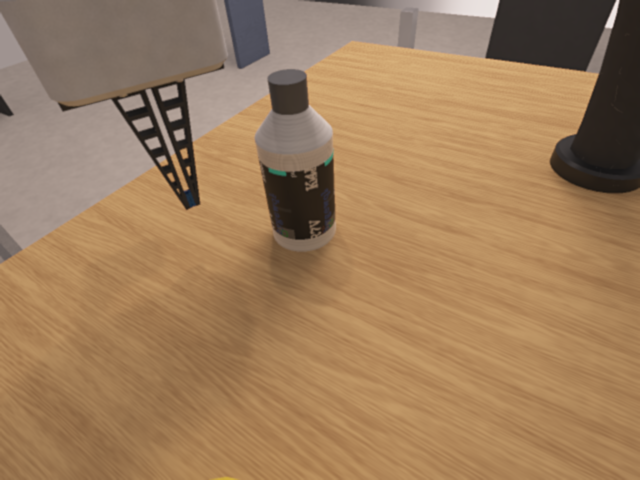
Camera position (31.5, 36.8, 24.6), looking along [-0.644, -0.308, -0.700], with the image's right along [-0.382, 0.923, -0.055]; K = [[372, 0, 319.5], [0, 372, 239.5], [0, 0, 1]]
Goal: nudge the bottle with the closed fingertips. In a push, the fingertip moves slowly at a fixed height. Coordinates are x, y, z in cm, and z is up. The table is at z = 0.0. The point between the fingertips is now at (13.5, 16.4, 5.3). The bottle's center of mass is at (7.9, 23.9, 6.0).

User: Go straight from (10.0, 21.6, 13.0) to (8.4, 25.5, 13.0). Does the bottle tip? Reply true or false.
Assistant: true
